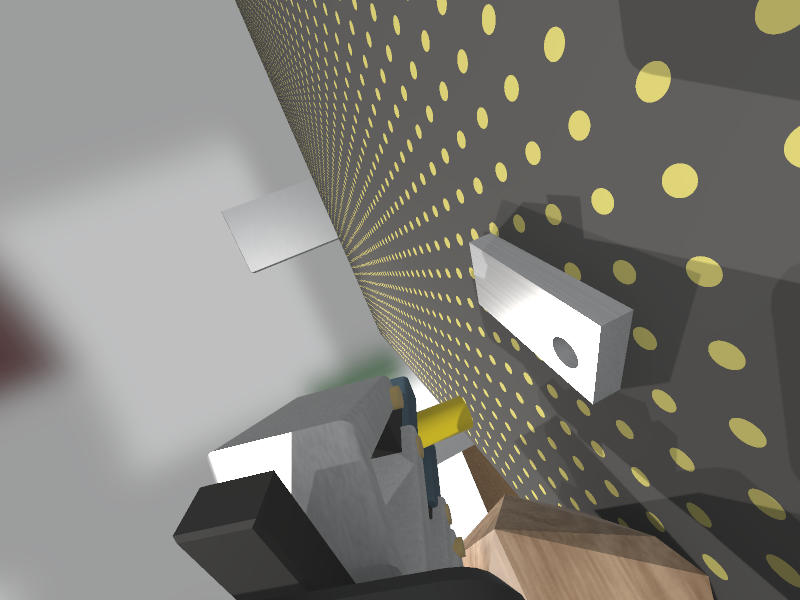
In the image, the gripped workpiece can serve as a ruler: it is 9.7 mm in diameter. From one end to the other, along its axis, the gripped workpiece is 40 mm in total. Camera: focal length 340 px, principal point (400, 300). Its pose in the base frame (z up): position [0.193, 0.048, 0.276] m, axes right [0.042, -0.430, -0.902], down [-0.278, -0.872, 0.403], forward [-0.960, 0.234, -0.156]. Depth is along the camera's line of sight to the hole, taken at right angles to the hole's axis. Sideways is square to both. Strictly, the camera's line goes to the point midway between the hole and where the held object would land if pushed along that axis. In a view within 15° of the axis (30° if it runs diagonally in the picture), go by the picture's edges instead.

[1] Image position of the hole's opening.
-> (564, 352)
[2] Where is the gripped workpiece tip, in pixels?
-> (464, 412)
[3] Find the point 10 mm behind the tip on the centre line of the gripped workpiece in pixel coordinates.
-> (433, 424)
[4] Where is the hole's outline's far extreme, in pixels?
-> (557, 356)
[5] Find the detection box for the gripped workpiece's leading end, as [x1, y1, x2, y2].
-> [456, 396, 473, 428]
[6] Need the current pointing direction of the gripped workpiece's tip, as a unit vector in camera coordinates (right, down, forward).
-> [0.93, -0.28, 0.22]
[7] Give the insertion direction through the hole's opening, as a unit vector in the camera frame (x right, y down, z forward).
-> [0.90, -0.40, 0.16]
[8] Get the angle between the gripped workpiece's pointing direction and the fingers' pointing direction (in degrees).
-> 71°
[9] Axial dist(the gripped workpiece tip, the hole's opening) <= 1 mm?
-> no
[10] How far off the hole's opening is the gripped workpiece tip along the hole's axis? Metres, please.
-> 0.0347 m
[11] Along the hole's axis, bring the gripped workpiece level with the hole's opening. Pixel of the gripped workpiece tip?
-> (561, 361)
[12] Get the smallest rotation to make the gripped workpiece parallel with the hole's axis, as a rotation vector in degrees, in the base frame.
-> [6, -5, 0]
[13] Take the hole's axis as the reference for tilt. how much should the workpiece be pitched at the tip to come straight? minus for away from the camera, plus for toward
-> +6°
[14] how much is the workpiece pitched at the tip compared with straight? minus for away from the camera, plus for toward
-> -6°
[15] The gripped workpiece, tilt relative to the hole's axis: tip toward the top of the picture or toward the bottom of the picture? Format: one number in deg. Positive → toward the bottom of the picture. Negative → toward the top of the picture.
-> 5
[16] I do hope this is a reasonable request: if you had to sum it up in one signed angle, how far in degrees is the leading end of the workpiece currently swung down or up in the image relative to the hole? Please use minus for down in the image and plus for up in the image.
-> -5°
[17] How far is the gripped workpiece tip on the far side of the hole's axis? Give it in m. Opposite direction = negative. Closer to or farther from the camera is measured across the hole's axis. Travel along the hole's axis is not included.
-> 0.0046
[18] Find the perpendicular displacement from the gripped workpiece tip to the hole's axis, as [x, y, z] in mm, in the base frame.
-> [4.4, 2.4, 0.0]
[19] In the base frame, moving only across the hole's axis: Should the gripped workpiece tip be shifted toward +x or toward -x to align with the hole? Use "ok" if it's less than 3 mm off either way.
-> +x
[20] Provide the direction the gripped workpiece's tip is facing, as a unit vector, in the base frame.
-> [-0.09, -0.10, -0.99]
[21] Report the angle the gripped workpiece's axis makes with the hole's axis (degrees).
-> 8°
